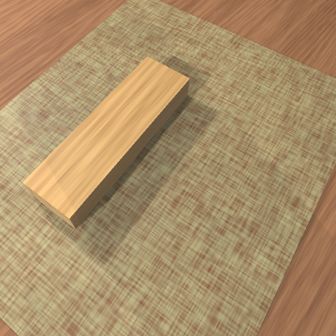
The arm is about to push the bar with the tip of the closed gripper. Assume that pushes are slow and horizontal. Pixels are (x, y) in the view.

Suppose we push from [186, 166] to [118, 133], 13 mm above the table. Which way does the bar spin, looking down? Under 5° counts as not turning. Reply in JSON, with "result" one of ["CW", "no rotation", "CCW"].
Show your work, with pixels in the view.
In the view, it goes mostly left.
The center of mass is at [115, 133].
The push's line passes through the center of mass.
Pushing left, through the center of mass, slides it with almost no turn.
Answer: {"result": "no rotation"}
